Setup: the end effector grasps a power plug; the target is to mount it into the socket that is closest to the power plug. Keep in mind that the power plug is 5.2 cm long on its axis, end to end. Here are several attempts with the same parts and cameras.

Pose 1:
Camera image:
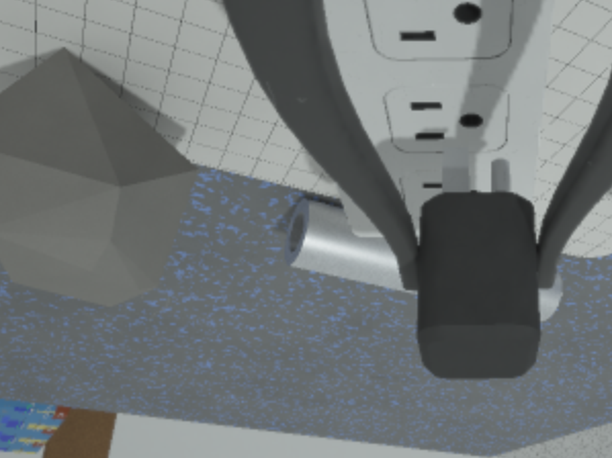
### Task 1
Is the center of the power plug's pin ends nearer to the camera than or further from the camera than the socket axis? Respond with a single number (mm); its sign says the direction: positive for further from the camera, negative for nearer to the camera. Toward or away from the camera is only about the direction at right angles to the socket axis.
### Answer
2.5
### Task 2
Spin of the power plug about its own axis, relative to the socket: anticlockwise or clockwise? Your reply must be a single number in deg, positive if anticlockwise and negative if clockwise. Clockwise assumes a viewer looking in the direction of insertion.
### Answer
-0.4
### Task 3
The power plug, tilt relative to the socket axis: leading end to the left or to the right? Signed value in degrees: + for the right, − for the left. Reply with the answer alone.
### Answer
0.4
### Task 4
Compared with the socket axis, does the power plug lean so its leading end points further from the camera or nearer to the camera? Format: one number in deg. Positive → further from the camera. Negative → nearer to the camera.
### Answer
0.6
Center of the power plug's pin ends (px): (476, 162)

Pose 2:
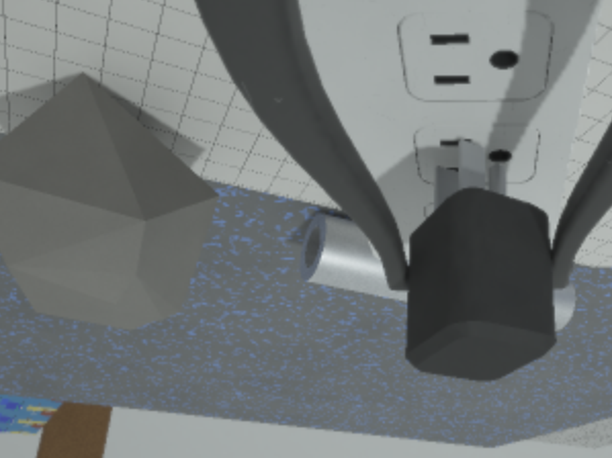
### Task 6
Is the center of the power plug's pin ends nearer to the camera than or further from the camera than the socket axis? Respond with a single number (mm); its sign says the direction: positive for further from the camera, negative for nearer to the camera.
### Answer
0.0
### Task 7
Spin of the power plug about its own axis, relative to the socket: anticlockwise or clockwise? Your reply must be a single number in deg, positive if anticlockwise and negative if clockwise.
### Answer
-30.2
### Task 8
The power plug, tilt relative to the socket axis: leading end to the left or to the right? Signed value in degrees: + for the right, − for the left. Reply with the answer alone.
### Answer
0.3
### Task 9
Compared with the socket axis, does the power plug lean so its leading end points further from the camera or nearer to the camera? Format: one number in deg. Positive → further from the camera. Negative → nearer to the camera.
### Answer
2.4
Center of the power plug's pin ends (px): (476, 162)

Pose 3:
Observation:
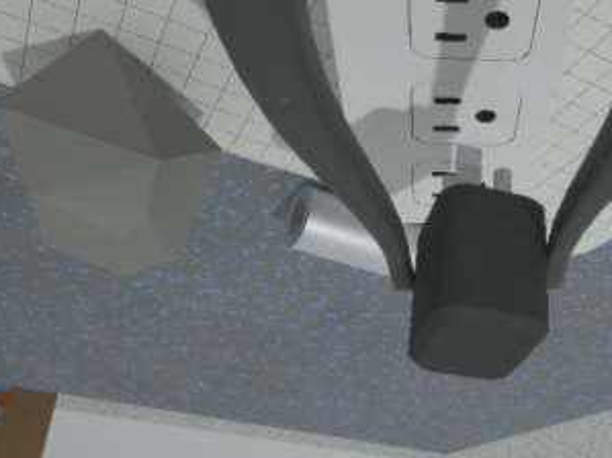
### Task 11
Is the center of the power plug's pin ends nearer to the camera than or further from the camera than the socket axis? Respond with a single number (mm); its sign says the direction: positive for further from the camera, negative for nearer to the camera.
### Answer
-10.8
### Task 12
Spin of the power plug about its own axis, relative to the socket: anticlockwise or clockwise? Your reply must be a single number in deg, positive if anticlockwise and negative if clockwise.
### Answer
-14.2
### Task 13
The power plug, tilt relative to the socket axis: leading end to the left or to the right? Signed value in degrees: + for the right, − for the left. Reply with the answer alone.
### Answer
2.0
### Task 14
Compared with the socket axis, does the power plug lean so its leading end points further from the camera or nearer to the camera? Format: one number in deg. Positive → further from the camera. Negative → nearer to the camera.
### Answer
5.7
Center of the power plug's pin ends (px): (481, 166)
